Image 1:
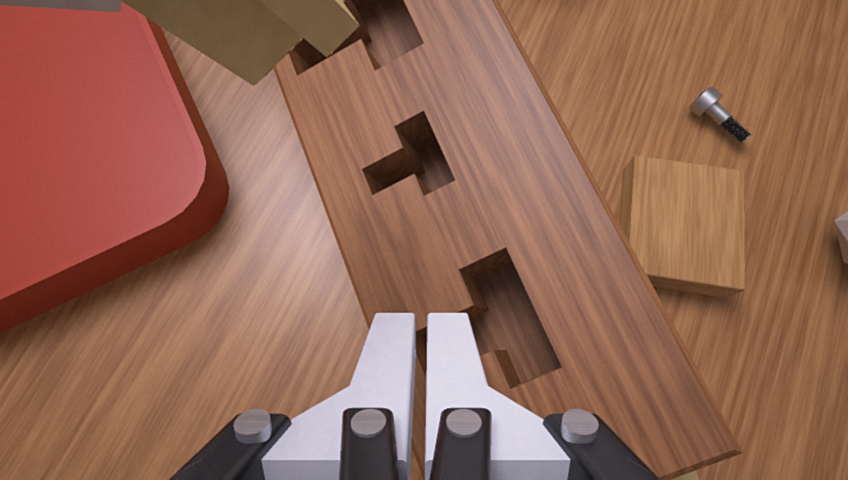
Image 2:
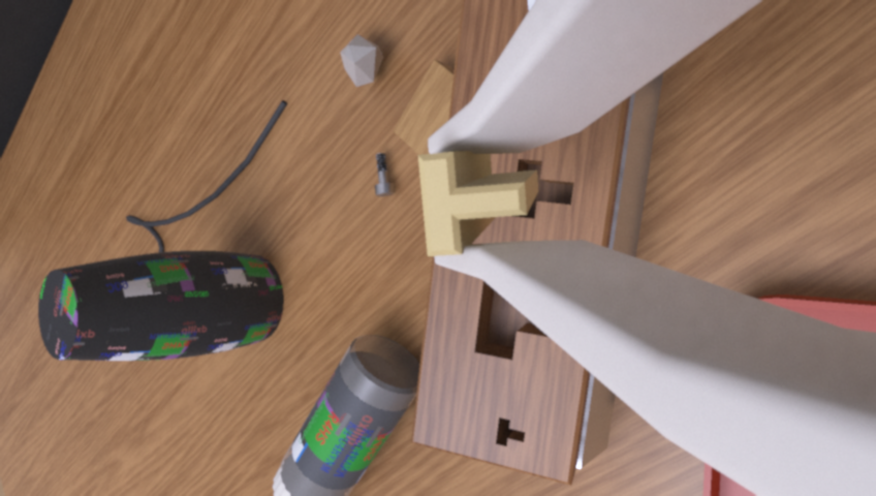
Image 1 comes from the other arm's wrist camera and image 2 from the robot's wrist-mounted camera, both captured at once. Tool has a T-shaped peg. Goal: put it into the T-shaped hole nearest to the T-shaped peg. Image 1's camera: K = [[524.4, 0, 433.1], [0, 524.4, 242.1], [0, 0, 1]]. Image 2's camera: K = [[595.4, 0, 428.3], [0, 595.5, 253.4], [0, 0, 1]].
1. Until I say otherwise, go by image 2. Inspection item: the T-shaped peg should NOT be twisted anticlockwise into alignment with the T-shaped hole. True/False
True

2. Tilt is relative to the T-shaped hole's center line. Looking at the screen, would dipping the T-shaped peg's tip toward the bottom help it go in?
Yes

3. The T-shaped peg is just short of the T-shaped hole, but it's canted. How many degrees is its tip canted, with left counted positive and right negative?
+7.5°

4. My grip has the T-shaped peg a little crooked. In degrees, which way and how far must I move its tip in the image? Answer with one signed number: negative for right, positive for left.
-7.5°

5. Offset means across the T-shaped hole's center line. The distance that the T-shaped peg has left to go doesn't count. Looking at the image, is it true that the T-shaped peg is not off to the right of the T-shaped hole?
Yes

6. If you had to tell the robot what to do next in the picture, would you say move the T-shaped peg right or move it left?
I'd say move it right.

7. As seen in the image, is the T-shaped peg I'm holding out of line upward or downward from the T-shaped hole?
downward

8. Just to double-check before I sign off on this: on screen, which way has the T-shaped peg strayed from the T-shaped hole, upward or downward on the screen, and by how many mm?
Downward, 0.6 mm

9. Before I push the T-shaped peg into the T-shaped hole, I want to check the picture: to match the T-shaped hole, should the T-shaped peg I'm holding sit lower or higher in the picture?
higher
